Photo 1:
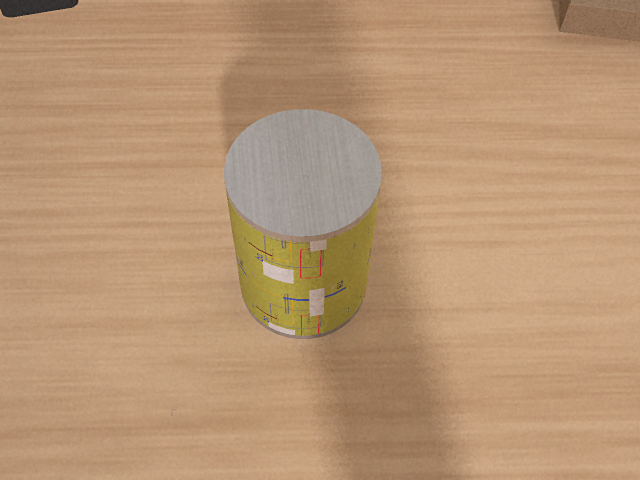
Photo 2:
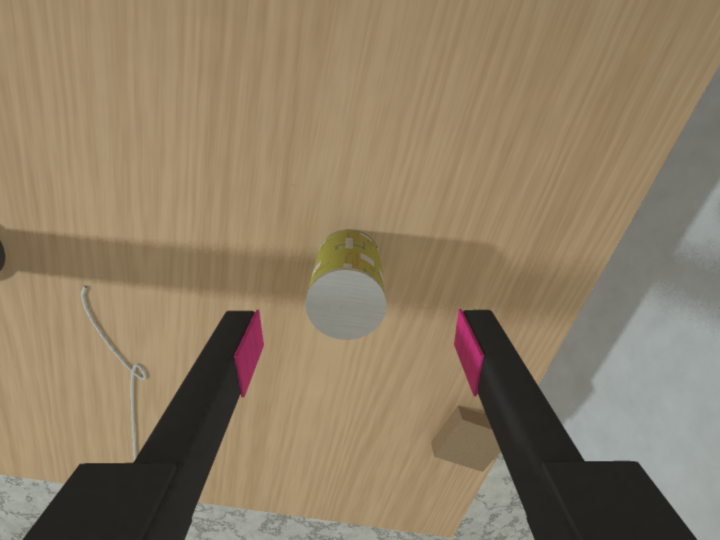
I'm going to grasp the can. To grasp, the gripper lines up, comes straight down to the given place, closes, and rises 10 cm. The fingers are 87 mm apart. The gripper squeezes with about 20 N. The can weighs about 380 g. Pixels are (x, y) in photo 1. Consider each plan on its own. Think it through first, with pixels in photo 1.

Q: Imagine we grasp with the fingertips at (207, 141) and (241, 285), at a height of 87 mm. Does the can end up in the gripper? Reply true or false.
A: Way in: clear.
The fingers overlap it by 23 mm from their tips.
They meet a corner or a slope.
That's too steep for friction to hold.
Answer: false

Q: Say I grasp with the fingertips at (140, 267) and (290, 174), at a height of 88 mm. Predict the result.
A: Way in: a finger hits the can at (279, 135).
Answer: A finger hits the can on the way in.
